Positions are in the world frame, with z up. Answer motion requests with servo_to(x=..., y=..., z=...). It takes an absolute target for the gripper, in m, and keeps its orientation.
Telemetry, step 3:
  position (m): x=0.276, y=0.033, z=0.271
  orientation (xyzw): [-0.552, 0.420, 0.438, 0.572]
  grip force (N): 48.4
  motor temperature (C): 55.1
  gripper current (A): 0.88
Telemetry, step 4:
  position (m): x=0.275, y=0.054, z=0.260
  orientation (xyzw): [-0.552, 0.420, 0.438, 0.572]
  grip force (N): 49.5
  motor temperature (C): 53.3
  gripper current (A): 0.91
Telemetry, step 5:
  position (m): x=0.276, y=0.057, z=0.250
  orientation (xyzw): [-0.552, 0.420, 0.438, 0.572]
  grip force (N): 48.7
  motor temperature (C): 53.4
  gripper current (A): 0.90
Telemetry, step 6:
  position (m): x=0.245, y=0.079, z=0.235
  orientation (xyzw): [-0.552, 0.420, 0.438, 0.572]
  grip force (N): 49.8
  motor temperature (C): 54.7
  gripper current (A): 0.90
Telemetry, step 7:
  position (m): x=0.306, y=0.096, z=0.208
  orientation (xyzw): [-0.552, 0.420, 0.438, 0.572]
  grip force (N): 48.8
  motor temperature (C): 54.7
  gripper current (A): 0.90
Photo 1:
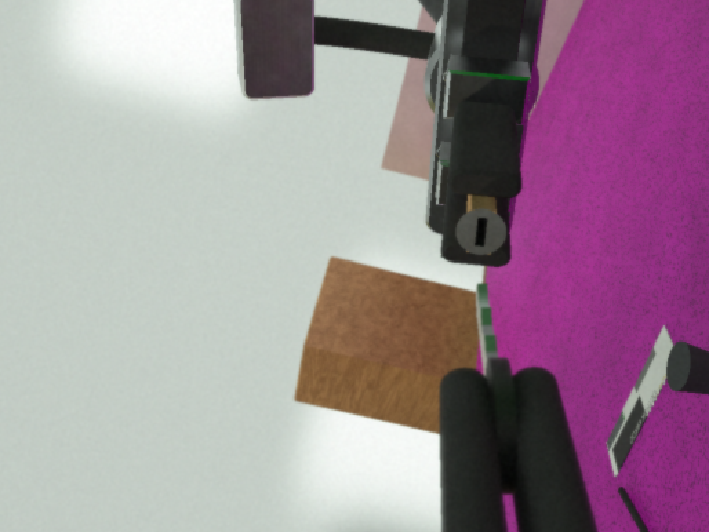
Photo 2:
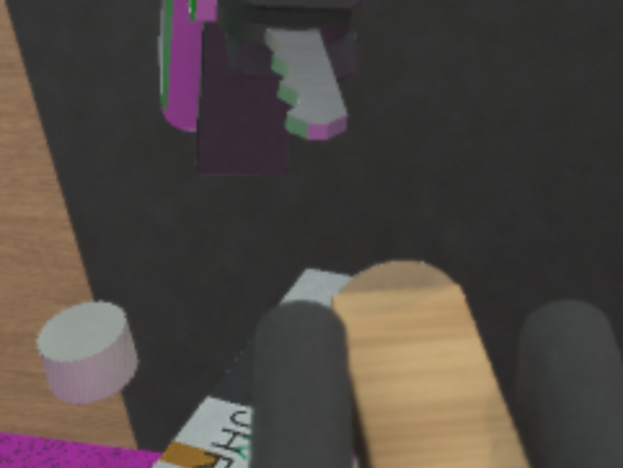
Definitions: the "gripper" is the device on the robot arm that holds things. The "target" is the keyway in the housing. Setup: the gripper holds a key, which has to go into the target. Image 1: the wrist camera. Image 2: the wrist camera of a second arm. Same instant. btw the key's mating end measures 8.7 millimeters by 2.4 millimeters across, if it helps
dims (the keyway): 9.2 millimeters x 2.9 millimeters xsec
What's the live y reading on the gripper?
0.096 m

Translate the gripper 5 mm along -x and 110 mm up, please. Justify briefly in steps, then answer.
Now at x=0.306, y=0.096, z=0.208
Move by x=-0.005, y=0.000, z=0.110
x: 0.306 - 0.005 = 0.301
y: 0.096 + 0.000 = 0.096
z: 0.208 + 0.110 = 0.318
So: servo_to(x=0.301, y=0.096, z=0.318)

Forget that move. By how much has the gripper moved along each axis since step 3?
x=0.030, y=0.063, z=-0.063
